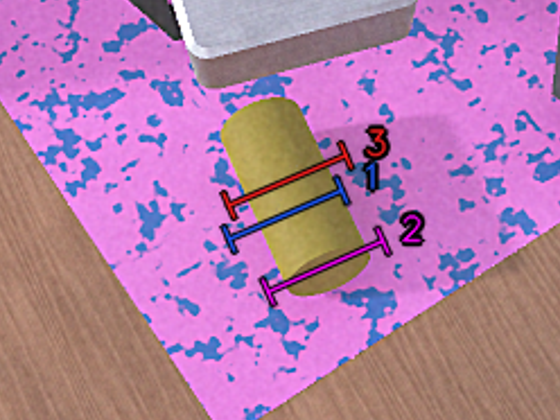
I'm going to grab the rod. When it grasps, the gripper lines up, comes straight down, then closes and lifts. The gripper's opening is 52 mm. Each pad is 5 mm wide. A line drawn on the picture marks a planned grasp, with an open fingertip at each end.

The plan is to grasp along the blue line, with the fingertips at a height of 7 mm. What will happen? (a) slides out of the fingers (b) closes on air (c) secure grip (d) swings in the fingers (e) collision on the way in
c
